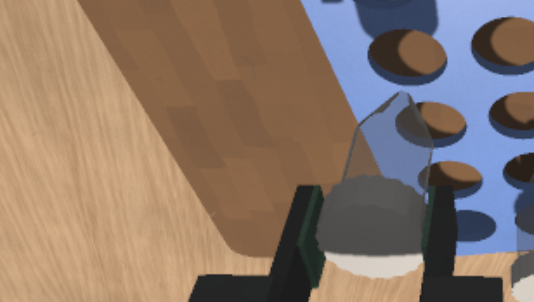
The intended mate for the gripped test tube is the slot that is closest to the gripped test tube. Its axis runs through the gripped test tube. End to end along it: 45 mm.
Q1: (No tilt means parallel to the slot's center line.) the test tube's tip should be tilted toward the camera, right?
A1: yes

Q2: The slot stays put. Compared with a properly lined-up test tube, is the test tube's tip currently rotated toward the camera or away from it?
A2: The tip is rotated 9° away from the camera.

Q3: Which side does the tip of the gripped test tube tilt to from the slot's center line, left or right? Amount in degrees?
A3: Right, 4°

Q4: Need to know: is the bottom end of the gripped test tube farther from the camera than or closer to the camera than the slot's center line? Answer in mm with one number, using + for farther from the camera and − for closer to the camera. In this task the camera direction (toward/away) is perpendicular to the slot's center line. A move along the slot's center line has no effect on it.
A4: +2

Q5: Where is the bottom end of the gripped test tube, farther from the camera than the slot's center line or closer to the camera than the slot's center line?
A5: Farther

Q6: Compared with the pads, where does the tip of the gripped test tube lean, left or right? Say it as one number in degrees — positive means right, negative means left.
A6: 0
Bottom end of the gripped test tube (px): (403, 98)
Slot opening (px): (407, 58)
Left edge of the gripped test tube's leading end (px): (393, 97)
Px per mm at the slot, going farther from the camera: 3.0
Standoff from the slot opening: 11 mm
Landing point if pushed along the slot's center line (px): (405, 65)
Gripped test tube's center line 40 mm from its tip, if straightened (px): (390, 243)
